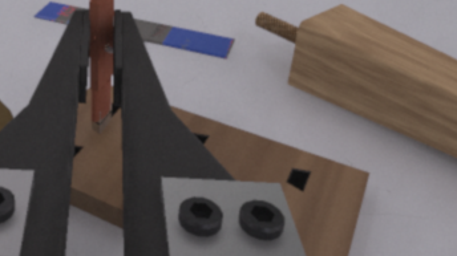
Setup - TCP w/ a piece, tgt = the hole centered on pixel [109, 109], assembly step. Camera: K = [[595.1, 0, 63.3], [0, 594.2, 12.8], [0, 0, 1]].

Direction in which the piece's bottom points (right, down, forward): [0.02, 0.88, 0.48]

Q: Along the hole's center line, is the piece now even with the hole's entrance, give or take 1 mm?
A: Yes

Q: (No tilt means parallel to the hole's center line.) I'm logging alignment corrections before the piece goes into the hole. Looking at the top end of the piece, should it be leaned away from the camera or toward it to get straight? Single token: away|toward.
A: away
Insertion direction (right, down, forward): [0.00, 0.89, 0.45]
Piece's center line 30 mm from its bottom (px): [101, 36]

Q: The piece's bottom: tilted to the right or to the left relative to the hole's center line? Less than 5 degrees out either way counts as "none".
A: none
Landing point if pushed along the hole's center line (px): [100, 126]
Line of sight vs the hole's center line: 54 degrees
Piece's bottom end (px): [100, 125]

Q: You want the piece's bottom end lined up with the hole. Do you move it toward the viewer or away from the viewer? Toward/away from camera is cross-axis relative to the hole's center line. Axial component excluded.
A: Away

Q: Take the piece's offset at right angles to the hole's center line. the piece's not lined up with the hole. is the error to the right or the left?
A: to the left

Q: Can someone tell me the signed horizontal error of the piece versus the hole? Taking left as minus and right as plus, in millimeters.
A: -2 mm
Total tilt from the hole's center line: 3 degrees
